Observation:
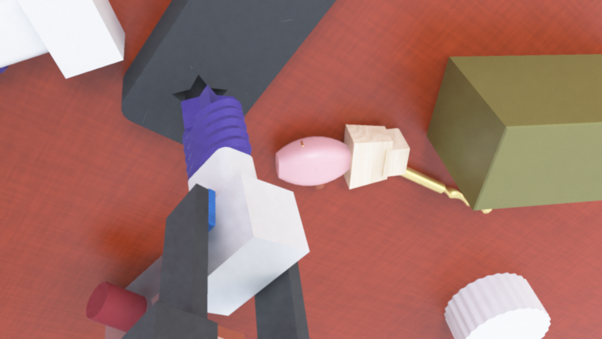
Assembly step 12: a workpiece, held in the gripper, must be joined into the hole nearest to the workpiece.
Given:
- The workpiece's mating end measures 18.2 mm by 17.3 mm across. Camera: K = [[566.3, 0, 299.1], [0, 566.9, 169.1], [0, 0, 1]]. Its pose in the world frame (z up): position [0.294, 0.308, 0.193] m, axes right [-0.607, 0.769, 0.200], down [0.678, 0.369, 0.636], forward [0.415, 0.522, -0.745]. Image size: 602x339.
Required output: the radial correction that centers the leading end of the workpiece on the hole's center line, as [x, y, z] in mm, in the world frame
[4.3, 0.4, 0.0]

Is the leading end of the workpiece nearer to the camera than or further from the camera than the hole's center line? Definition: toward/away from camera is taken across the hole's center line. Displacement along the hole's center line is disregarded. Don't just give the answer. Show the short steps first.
Leading end at (208, 104), hole at (200, 99)
Gap along the axis ≈ 9.4 mm
Pushed straight in, it lands at (206, 90)
Its miss has a component of 8.7 px nearer to the camera
Scale that way ≈ 2.4 px/mm
Offset = 8.7 / 2.4 = 3.6 mm
So: Nearer

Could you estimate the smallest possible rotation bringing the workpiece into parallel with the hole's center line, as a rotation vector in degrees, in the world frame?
[8, -7, 0]

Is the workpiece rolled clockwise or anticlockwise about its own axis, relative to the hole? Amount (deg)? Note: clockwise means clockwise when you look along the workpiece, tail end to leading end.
Clockwise, 1°

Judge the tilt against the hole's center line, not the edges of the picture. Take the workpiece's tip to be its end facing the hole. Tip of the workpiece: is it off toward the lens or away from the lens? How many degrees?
Toward the lens, 10°

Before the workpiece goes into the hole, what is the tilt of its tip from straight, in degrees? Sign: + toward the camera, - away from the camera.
+10°

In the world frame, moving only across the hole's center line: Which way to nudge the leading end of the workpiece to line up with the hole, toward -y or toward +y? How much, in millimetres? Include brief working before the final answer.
Move to the right ≈ -2.4 mm, along [-0.62, 0.78, 0.00]
Move further from the camera ≈ 3.6 mm, along [0.78, 0.62, 0.00]
y: -2.4 × 0.78 + 3.6 × 0.62 = 0.4 mm
So: +y, 0.4 mm

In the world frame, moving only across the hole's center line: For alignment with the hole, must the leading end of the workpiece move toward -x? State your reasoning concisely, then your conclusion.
Move to the right ≈ -2.4 mm, along [-0.62, 0.78, 0.00]
Move further from the camera ≈ 3.6 mm, along [0.78, 0.62, 0.00]
x: -2.4 × -0.62 + 3.6 × 0.78 = 4.3 mm
So: No

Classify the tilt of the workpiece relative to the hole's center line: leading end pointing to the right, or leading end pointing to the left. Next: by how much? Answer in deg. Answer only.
Left, 1°
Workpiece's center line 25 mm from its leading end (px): (218, 159)
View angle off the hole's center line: 33°
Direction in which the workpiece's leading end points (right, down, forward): [-0.22, -0.76, 0.61]
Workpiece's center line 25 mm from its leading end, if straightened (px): (214, 149)
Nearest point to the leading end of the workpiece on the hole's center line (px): (202, 114)
